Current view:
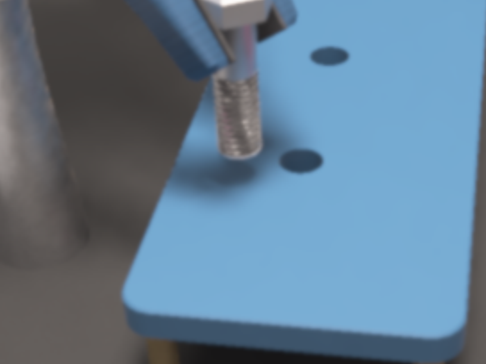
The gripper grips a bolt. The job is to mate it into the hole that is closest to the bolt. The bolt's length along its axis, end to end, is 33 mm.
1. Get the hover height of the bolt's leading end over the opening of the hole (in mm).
6.6

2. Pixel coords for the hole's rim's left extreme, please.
(278, 161)

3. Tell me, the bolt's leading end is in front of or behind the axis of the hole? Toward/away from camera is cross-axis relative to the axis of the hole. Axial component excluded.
In front

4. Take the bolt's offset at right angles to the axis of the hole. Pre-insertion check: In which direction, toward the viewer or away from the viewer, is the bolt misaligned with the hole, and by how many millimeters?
Toward the viewer, 4.8 mm

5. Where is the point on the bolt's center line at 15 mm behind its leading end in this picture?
(235, 75)

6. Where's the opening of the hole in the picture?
(301, 160)

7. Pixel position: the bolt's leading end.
(239, 148)

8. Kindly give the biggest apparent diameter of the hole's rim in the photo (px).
45

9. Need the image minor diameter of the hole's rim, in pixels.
25

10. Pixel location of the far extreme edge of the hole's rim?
(300, 148)

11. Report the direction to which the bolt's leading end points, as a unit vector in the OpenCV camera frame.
[0.04, 0.81, 0.58]

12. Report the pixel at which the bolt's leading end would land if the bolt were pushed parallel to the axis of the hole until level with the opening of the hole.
(241, 178)
